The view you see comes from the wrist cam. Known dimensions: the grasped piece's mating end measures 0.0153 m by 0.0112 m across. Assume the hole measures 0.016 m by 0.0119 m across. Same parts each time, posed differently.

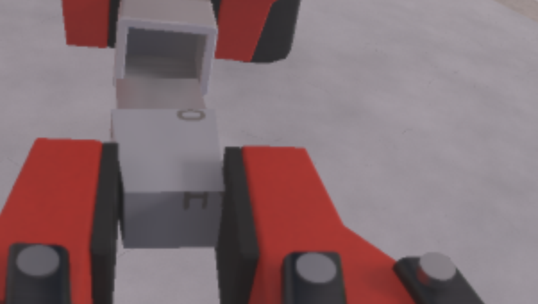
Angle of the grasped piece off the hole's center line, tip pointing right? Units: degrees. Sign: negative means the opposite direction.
-4
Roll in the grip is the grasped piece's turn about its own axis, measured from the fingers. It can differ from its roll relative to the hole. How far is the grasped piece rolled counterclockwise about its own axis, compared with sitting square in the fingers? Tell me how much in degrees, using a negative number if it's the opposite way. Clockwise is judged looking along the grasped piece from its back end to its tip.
0
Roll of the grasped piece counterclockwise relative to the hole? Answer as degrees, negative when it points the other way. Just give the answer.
3
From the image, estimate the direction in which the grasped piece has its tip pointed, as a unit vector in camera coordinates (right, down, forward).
[-0.05, -0.53, 0.85]
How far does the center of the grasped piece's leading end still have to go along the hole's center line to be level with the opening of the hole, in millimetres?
12.2 mm

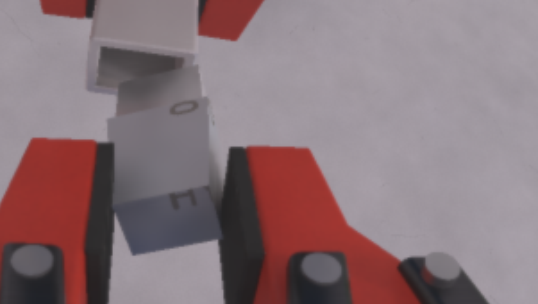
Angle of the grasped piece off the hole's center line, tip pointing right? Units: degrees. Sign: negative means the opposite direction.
-2
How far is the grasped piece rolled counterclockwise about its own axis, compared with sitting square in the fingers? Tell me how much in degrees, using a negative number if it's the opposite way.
17
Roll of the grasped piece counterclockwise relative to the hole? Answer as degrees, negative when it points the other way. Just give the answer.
24
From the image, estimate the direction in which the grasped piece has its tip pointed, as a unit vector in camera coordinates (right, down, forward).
[0.02, -0.57, 0.82]
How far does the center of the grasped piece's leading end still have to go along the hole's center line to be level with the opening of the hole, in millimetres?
4.9 mm

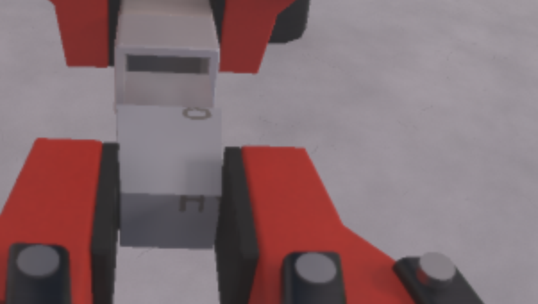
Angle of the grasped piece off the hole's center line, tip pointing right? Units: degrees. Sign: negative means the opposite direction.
0
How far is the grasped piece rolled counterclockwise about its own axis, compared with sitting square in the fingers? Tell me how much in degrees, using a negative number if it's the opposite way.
0
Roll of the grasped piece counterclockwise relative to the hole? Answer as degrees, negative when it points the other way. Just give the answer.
0
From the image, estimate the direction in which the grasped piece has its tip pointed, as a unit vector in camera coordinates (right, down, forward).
[0.02, -0.57, 0.82]
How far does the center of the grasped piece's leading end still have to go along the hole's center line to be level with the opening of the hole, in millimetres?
5.1 mm

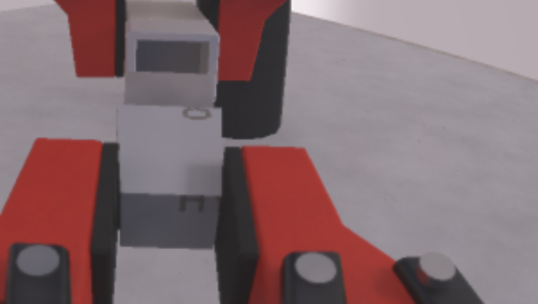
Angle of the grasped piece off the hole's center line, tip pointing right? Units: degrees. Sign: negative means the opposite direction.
7
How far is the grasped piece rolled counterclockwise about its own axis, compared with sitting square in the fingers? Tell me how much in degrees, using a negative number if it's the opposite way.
0
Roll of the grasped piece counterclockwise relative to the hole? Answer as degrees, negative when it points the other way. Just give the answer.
0
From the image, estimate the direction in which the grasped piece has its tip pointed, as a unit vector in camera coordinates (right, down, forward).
[0.02, -0.57, 0.82]
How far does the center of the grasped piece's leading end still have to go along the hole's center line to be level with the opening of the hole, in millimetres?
19.5 mm

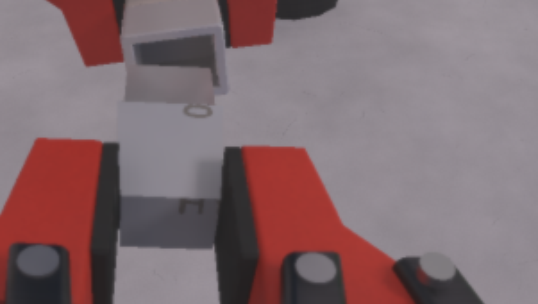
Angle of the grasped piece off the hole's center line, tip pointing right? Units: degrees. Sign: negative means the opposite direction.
1
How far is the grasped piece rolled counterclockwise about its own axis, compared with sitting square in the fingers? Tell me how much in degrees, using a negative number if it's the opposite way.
0
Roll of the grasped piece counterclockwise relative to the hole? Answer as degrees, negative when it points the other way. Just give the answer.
-11
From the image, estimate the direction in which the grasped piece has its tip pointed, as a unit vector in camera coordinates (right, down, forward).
[0.03, -0.61, 0.79]
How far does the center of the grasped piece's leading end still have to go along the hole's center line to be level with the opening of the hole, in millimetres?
8.7 mm

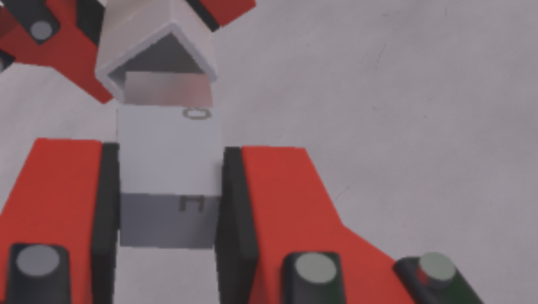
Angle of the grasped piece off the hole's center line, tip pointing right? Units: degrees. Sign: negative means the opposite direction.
0
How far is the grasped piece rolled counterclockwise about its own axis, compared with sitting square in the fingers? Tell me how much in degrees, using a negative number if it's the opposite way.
0
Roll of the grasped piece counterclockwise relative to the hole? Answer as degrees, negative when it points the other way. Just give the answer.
-39
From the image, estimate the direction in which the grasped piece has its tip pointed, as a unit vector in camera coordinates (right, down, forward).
[0.02, -0.57, 0.82]
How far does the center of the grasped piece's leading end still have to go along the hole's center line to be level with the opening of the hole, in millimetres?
8.0 mm

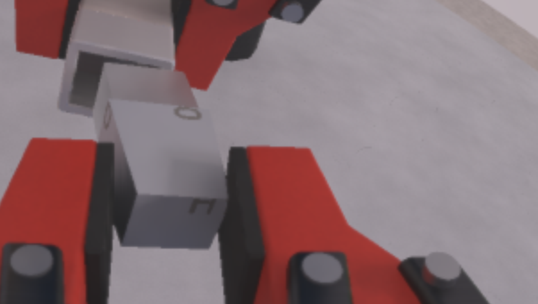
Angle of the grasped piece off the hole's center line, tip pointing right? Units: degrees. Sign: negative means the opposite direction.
-11
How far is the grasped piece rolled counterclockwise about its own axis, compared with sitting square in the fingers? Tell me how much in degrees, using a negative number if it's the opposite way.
-12
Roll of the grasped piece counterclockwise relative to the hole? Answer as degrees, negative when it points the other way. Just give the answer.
0
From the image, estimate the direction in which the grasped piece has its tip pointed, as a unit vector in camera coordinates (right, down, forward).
[-0.16, -0.61, 0.78]
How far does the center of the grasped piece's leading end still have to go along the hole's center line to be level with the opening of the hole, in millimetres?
2.3 mm

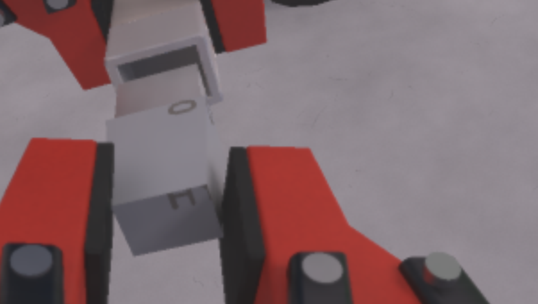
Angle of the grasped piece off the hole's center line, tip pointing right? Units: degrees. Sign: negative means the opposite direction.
0
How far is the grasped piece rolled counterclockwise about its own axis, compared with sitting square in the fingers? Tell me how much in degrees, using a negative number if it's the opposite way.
19
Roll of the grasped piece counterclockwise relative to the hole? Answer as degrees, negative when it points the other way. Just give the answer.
0
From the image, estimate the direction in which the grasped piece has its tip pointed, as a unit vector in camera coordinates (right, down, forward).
[0.02, -0.57, 0.82]
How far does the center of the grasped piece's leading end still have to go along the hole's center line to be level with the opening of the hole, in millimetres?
5.6 mm
